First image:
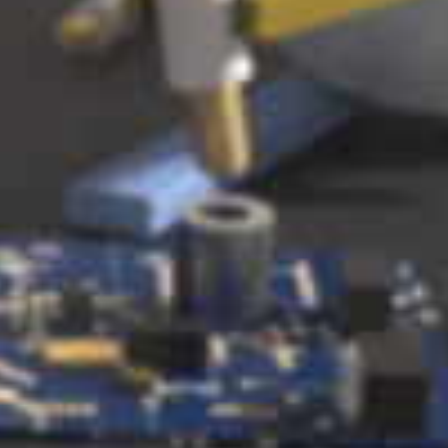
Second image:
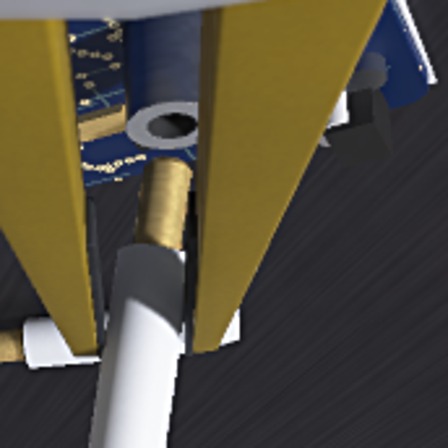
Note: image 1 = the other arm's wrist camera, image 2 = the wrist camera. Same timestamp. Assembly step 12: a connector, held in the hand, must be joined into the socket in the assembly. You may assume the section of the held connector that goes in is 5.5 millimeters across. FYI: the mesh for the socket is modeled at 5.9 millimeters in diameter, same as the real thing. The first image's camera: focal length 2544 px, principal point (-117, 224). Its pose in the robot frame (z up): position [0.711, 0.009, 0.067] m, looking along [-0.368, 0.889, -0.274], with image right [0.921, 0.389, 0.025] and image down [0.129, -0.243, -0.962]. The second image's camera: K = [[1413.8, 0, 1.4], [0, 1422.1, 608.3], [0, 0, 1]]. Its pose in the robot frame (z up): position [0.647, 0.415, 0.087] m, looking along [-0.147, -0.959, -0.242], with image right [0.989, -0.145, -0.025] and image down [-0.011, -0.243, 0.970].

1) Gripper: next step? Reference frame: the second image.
Tilt the connector's tail end 10° right and 5° to the near side, pivoting on its tip. Shift the connector 0.6 mm right. Then slide it straight in.

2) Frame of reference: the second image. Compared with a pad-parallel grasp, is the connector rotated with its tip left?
no
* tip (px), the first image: (222, 172)
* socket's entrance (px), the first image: (224, 212)
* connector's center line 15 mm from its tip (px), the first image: (203, 41)
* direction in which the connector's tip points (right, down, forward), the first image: [0.18, 0.92, 0.36]
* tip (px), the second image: (168, 163)
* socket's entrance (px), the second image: (172, 125)
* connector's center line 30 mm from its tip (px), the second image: (130, 421)
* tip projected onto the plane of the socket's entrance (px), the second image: (167, 126)
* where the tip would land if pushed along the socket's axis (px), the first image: (219, 211)

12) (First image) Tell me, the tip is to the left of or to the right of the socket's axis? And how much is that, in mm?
left, 0.5 mm
